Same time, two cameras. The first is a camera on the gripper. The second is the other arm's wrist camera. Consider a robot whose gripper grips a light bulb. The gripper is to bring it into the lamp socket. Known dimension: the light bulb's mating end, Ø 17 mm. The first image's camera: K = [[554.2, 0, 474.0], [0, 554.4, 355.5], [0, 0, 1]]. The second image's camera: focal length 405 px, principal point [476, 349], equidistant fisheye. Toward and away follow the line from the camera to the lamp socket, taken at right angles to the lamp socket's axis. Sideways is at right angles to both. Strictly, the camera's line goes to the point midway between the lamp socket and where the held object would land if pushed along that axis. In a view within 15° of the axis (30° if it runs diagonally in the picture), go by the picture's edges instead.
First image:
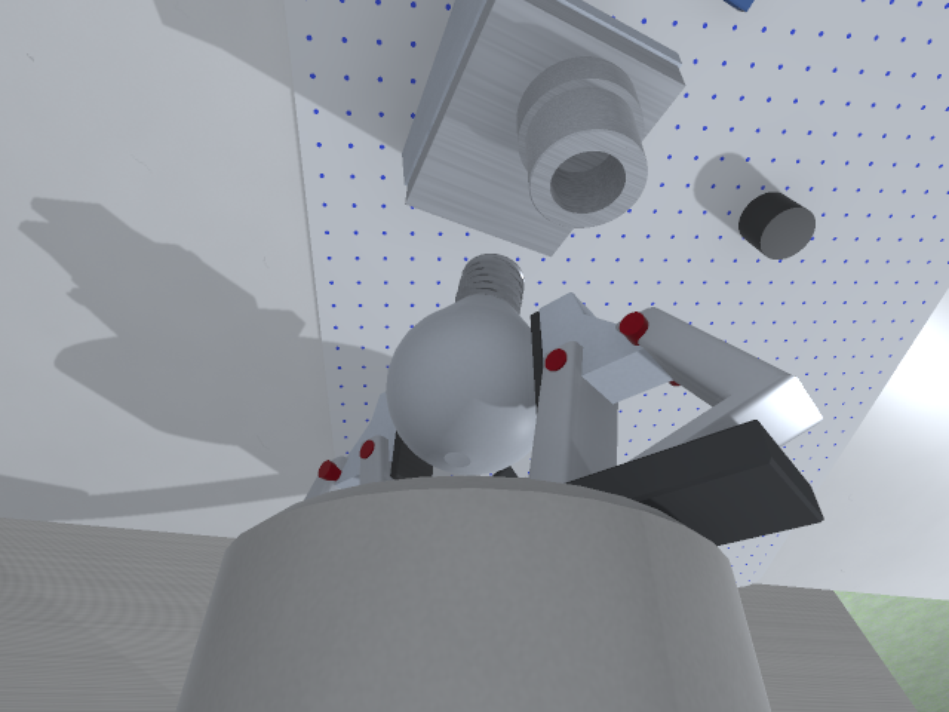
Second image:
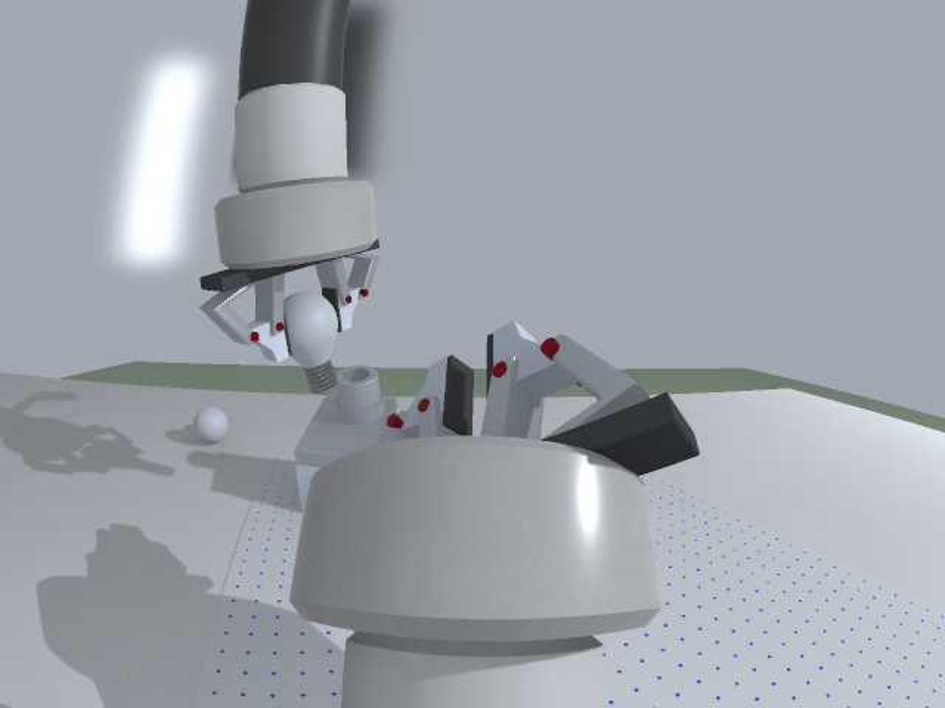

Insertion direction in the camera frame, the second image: [-0.02, 0.90, 0.43]
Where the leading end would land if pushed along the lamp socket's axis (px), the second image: [326, 399]
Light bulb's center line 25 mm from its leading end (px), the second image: [312, 348]
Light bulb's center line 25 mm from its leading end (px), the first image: [480, 344]
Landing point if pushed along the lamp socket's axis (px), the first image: [493, 256]
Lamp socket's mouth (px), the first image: [587, 184]
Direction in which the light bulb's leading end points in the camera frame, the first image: [0.15, -0.72, 0.68]
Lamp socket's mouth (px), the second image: [356, 374]
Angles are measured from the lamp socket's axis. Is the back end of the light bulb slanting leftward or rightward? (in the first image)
It slants leftward.
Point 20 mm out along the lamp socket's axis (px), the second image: [352, 346]
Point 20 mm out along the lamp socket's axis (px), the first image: [597, 241]
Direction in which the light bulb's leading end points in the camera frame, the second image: [0.16, 0.92, 0.37]
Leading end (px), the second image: [324, 387]
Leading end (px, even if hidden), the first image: [493, 277]
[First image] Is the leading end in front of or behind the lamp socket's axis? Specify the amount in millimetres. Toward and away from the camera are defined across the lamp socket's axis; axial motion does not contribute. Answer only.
20.2 mm behind
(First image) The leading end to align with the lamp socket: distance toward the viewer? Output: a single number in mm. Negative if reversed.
+20.2
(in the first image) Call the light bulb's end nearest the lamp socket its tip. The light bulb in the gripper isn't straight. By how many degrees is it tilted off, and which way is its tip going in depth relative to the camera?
8°, tip away from the camera
